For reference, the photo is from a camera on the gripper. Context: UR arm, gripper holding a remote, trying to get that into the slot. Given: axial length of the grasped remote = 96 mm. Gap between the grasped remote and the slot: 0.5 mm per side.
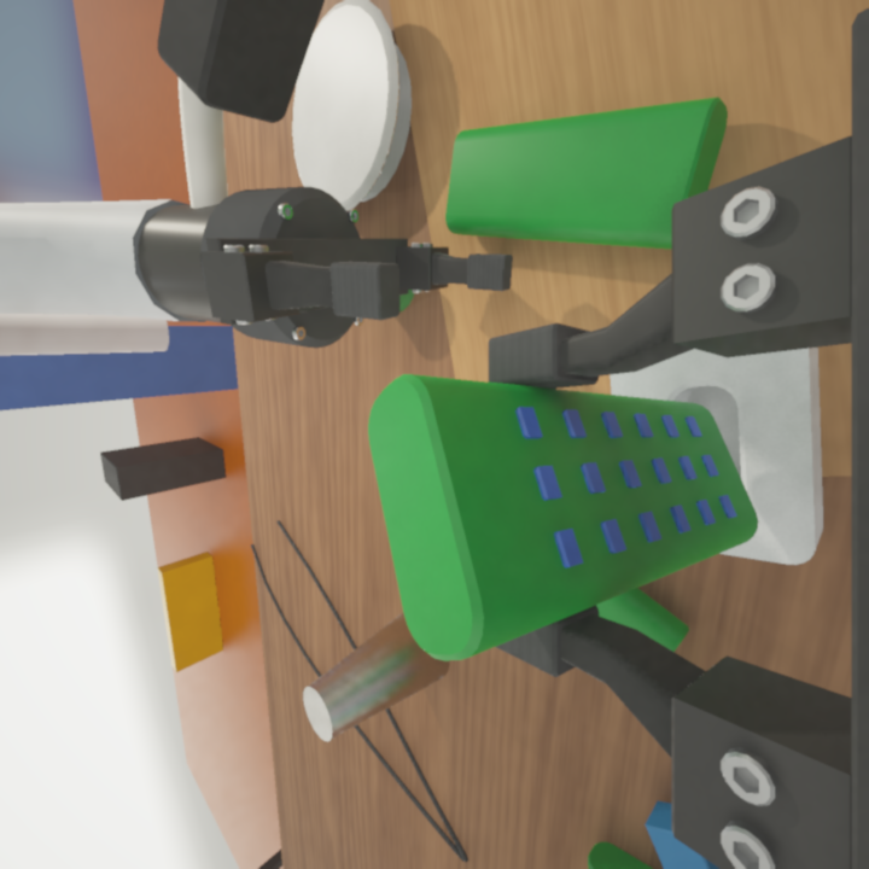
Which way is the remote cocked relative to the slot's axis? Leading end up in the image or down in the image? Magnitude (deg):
down, 8°

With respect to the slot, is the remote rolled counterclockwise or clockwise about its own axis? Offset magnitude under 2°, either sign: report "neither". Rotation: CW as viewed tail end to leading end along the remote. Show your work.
Across its leading end, its midline runs from (676, 410) to (731, 541)
Matched to the slot, that would run from (702, 404) to (702, 542)
So it's rolled about 22° counterclockwise
Answer: counterclockwise

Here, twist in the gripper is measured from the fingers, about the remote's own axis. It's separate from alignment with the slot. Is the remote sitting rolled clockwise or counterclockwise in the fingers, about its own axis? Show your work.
Across its leading end, its midline runs from (676, 410) to (731, 541)
Square in the fingers, that would run from (702, 404) to (702, 542)
So it's rolled about 22° counterclockwise
Answer: counterclockwise

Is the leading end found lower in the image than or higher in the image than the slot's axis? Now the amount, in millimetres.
lower, 1.8 mm

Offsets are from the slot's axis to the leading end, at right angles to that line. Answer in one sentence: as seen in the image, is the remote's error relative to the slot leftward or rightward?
Its error is rightward.

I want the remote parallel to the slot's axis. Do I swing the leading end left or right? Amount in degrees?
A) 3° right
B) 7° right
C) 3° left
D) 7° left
D
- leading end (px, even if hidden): (702, 473)
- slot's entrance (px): (704, 453)
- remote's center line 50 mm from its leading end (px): (599, 486)
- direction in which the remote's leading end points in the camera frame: [0.78, 0.00, 0.62]
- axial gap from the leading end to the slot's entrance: 15.3 mm
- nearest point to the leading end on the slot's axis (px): (687, 464)
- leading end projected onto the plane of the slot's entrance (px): (718, 461)
